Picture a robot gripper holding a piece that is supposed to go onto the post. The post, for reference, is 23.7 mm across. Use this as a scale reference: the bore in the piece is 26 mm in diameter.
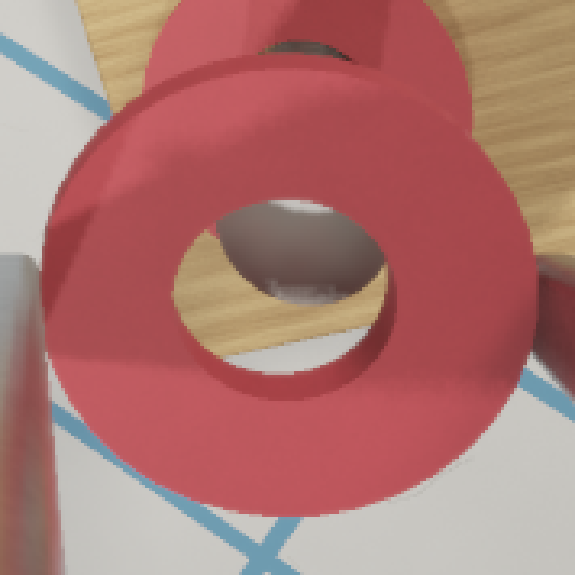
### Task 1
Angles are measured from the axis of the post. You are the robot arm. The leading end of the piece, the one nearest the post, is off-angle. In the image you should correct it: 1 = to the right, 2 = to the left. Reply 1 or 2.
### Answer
1
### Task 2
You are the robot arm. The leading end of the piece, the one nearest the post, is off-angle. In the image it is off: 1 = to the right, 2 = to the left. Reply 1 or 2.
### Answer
2
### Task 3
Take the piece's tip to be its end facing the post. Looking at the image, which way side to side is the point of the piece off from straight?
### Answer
Left
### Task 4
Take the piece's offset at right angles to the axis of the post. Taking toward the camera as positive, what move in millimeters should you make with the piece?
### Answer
1.0 mm
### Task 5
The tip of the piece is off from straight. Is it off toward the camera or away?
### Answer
toward
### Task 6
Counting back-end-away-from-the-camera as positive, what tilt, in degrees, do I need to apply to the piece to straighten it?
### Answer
-7 degrees
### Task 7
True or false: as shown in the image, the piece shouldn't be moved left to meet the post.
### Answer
True
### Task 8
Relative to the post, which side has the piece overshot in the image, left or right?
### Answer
Left
